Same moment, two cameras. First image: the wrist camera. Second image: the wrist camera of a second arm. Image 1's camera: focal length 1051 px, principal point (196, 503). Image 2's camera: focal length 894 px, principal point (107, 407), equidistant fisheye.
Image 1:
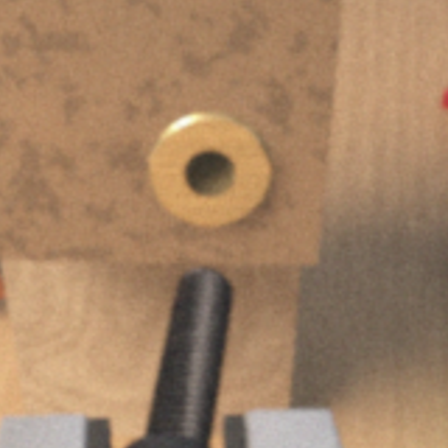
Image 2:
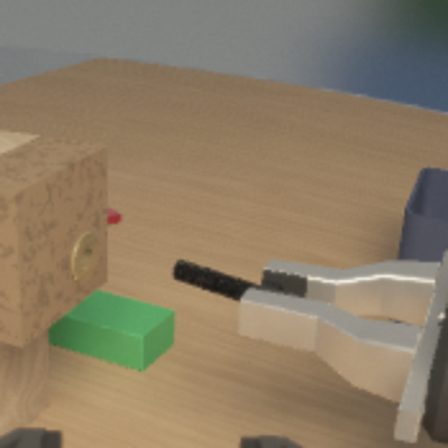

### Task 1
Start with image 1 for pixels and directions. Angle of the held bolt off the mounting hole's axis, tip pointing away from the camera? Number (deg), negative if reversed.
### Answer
-3.2
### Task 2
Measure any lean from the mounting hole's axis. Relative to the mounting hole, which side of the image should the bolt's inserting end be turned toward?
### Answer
Left
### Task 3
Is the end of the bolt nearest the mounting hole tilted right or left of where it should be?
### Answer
right
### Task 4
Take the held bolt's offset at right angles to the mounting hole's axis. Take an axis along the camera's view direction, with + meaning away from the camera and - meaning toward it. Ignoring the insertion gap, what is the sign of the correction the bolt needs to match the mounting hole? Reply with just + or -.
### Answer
+
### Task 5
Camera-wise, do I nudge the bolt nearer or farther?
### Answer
farther
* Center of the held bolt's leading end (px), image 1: (205, 290)
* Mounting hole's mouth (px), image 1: (210, 174)
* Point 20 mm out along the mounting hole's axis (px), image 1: (208, 244)
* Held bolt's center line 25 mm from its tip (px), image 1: (180, 425)
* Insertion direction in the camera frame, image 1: [0.02, -0.72, 0.69]
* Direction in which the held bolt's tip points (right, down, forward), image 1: [0.12, -0.76, 0.64]
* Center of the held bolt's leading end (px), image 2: (177, 269)
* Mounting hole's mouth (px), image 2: (86, 257)
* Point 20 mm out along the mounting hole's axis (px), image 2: (136, 268)
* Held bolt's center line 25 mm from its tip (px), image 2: (241, 290)
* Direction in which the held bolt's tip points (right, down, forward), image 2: [-0.83, -0.35, 0.44]
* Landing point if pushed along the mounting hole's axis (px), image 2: (86, 249)
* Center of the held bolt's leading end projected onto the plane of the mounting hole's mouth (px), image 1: (208, 155)
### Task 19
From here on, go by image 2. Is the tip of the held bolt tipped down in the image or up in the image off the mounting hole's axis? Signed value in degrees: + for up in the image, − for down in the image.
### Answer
5.4
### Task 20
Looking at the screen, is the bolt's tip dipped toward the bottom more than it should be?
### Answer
No
